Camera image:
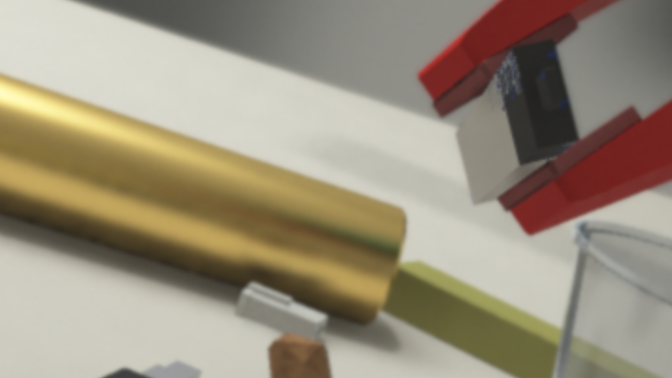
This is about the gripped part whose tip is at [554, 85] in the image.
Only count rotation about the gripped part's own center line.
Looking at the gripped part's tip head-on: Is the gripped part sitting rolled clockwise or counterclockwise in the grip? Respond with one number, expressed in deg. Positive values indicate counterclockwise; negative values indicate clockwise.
-21

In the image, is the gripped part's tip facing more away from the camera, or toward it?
toward

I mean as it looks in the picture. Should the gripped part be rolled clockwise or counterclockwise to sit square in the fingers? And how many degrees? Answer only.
counterclockwise, 21°
